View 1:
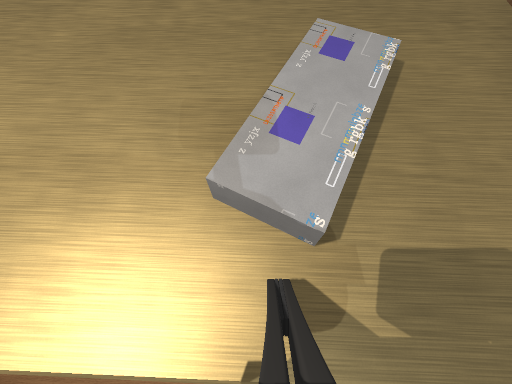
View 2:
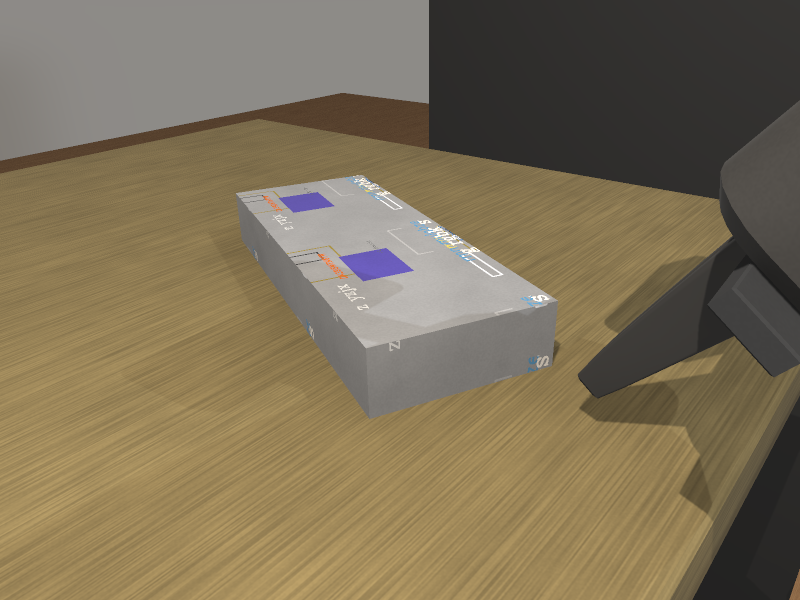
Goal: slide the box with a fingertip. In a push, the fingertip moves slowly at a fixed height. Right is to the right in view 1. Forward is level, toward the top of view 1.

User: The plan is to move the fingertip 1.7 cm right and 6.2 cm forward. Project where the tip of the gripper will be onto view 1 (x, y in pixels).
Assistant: (302, 178)

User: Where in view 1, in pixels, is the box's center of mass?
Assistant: (316, 111)

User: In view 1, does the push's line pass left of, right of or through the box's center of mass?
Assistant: Through it

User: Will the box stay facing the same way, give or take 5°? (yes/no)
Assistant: yes
